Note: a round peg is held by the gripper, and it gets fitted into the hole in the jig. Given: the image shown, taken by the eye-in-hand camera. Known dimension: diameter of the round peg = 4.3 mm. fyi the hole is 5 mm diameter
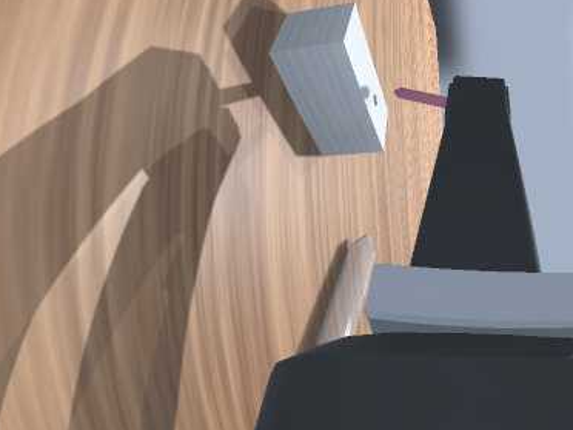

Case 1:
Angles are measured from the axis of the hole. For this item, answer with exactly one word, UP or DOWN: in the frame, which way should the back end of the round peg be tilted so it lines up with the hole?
UP
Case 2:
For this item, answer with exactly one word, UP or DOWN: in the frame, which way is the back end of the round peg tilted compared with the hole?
DOWN
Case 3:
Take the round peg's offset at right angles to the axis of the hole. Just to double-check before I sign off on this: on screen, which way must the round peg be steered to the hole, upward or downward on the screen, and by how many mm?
Downward, 2.6 mm
